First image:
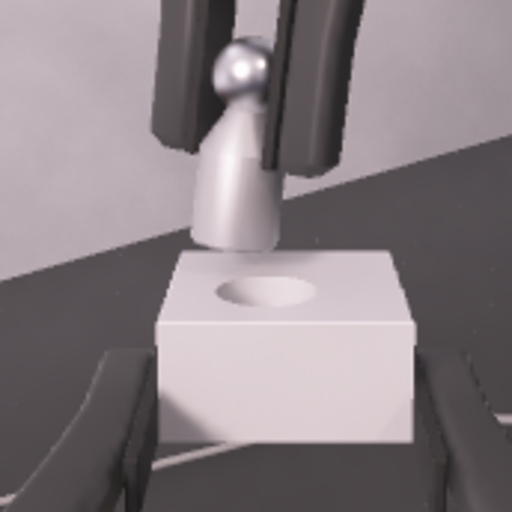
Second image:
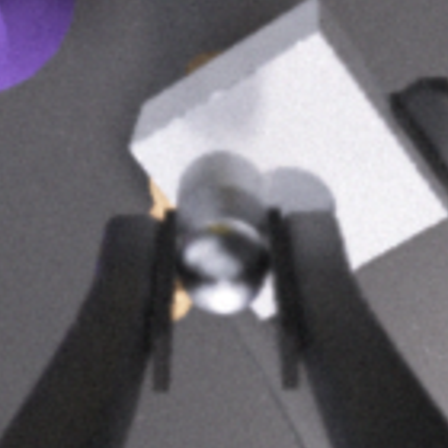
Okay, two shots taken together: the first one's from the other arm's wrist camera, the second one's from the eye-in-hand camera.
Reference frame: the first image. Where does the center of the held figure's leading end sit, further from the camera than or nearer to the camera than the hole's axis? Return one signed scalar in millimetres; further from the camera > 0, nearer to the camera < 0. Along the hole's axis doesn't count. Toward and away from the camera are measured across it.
9.4
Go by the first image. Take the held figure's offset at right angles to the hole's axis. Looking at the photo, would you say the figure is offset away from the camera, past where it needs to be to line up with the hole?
Yes
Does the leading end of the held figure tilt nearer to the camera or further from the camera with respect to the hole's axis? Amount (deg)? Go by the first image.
nearer, 2°
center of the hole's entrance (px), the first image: [266, 290]
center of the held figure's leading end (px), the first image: [233, 242]
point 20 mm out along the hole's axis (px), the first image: [266, 144]
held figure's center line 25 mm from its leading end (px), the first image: [253, 67]
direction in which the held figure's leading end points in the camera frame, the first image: [-0.12, 0.98, 0.19]
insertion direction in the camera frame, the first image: [0.00, 0.97, 0.22]
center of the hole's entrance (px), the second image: [288, 209]
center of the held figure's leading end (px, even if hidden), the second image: [221, 191]
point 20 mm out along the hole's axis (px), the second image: [286, 284]
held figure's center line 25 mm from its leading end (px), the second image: [223, 270]
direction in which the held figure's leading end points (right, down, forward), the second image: [0.01, -0.24, 0.97]
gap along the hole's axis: 4.3 mm
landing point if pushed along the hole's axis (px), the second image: [223, 177]
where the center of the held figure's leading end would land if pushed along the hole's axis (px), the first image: [233, 271]
